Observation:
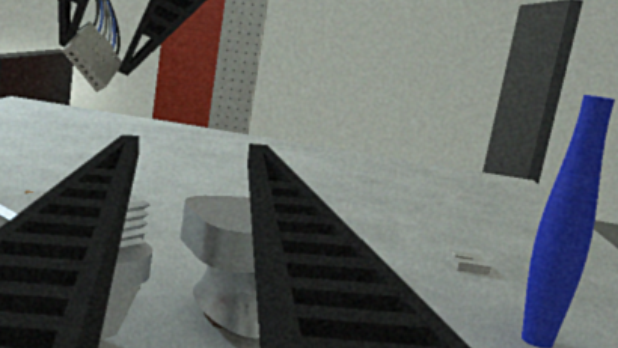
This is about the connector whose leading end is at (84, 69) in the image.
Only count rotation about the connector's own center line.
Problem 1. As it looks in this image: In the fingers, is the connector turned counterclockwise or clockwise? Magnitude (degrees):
Clockwise, 29°
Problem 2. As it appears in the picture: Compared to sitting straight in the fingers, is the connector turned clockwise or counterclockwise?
Clockwise
